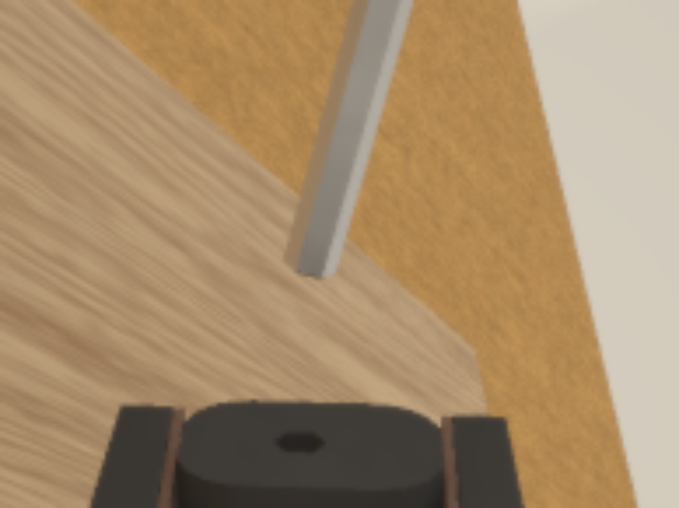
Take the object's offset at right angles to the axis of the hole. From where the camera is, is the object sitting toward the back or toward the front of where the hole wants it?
front
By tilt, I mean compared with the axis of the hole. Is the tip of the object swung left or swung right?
It's swung left.
